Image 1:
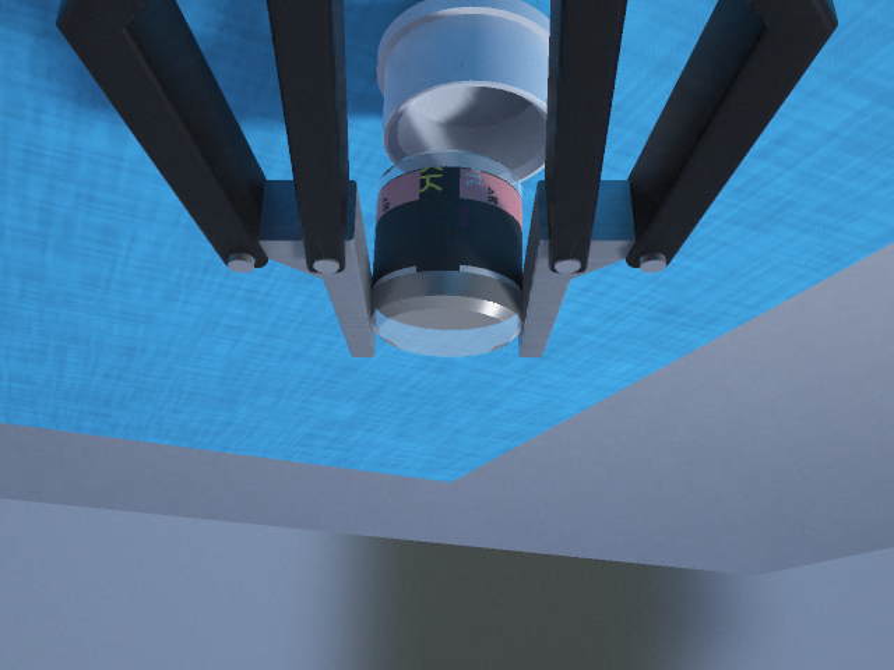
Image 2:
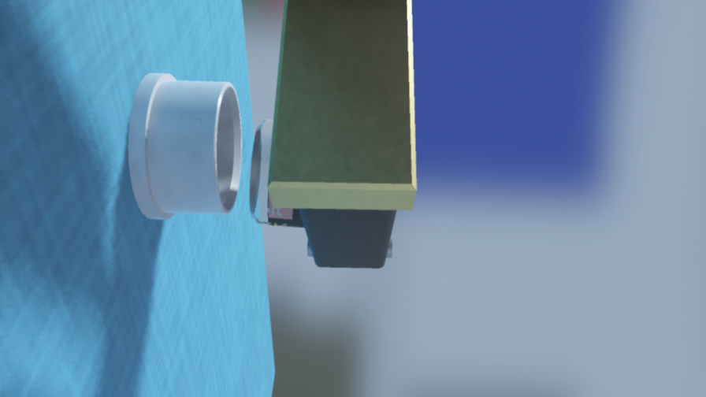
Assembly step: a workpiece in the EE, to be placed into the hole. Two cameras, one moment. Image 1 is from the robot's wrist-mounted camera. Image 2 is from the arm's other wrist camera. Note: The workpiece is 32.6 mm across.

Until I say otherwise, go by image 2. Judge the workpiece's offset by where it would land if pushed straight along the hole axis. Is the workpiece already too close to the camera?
No

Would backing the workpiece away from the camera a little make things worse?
Yes

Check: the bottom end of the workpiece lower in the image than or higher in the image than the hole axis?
Lower

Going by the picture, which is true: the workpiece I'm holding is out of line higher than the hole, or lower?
lower

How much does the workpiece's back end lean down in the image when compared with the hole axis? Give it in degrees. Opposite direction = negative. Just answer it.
3

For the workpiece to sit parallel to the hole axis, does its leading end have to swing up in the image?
No

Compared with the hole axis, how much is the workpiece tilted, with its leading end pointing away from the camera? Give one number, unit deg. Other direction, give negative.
-3
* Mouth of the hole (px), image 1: (471, 142)
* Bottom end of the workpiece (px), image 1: (450, 183)
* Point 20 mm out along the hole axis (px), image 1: (472, 217)
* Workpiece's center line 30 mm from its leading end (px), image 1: (446, 304)
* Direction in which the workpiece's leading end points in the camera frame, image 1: [0.03, -0.93, 0.36]
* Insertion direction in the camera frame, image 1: [0.01, -0.91, 0.42]
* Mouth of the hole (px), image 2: (230, 149)
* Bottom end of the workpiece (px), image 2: (255, 171)
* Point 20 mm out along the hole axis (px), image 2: (295, 151)
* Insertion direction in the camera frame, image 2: [-1.00, -0.03, -0.01]
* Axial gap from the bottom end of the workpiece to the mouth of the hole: 8 mm
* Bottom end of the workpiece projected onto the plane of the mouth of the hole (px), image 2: (231, 170)
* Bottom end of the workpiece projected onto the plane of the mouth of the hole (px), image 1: (450, 156)
